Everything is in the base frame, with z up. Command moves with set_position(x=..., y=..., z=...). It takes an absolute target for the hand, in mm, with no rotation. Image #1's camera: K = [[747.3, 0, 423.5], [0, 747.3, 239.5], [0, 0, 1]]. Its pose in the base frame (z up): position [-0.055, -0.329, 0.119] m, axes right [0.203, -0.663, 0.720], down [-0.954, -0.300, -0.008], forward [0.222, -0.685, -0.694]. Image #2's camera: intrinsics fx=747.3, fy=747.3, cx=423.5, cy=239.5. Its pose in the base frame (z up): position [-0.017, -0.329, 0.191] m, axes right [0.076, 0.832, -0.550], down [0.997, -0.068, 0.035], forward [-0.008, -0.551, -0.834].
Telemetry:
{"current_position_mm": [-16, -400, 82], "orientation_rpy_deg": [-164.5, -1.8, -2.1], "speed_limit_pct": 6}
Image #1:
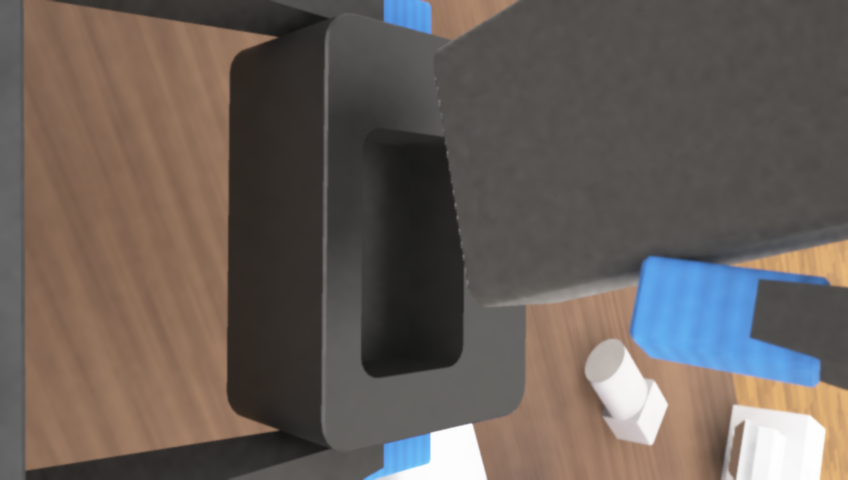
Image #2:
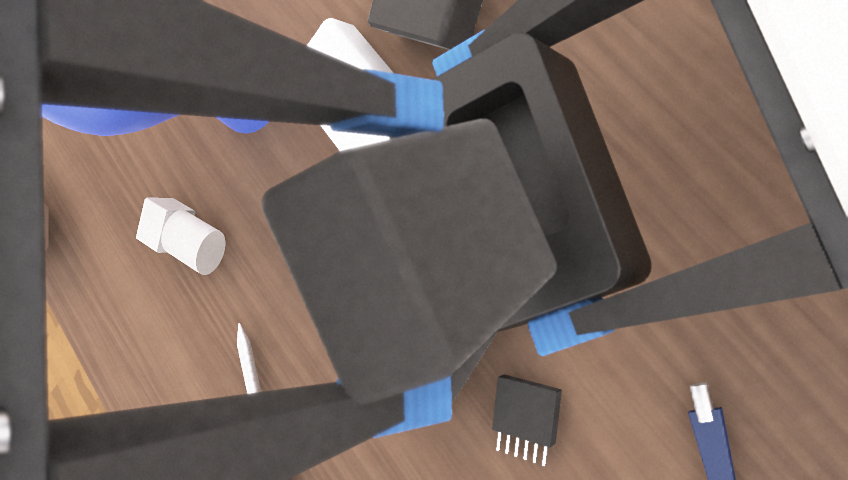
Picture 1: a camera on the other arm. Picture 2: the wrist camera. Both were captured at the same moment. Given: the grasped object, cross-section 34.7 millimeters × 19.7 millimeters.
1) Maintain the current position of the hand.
set_position(x=-16, y=-400, z=82)

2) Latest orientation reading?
[-164.5, -1.8, -2.1]
